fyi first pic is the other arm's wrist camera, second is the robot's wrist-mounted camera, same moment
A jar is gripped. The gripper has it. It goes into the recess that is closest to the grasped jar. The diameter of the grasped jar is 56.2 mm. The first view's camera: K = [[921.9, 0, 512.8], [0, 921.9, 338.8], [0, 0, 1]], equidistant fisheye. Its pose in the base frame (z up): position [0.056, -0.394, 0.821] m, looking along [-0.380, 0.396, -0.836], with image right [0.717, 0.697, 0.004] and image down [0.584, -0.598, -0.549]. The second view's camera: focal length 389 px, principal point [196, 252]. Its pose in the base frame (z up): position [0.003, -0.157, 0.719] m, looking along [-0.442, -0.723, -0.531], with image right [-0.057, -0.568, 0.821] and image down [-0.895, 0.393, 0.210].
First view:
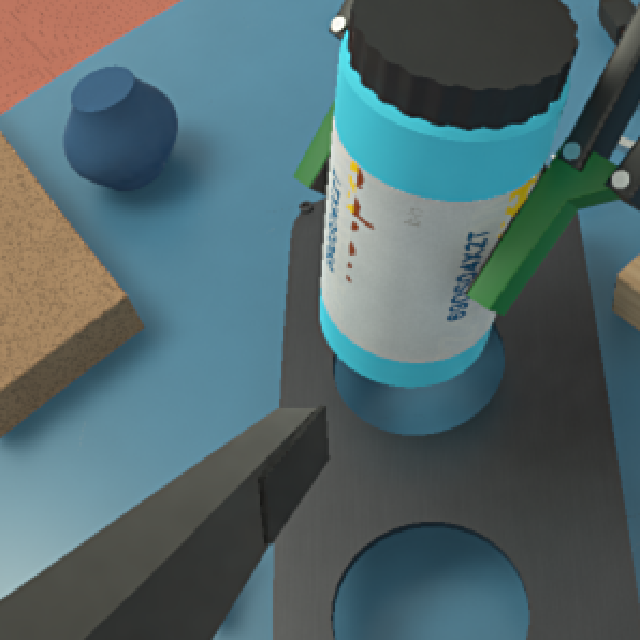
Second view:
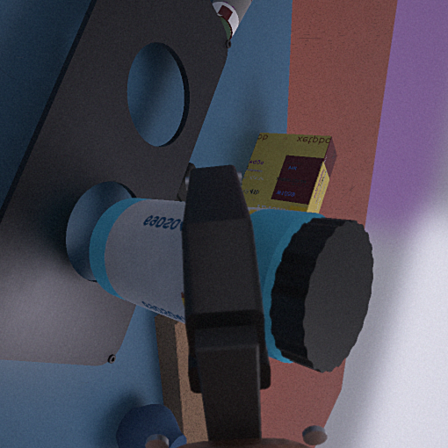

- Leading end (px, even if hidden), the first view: [404, 316]
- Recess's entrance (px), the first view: [418, 358]
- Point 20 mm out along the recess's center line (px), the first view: [413, 325]
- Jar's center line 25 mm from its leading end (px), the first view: [413, 270]
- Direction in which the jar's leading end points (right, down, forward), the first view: [-0.20, 0.55, 0.81]
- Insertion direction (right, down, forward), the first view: [0.00, 0.55, 0.84]
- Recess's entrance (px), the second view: [108, 232]
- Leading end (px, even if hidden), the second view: [131, 248]
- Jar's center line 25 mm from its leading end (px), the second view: [160, 254]
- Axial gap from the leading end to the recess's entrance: 18 mm
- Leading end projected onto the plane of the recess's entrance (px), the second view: [108, 241]
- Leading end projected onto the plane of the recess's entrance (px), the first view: [409, 347]
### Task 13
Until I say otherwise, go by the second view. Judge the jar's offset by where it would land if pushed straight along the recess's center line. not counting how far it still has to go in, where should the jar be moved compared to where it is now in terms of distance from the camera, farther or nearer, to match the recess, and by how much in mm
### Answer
nearer, 2 mm
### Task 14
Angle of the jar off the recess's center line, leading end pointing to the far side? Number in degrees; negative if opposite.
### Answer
11
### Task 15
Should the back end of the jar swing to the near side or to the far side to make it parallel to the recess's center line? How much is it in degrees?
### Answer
Far side, 11°
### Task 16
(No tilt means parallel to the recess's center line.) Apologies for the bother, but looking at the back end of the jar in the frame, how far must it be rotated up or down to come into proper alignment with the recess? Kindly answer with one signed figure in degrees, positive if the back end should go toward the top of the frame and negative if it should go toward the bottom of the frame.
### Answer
-2°
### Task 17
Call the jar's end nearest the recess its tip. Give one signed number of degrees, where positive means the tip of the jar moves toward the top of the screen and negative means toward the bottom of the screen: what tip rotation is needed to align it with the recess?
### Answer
2
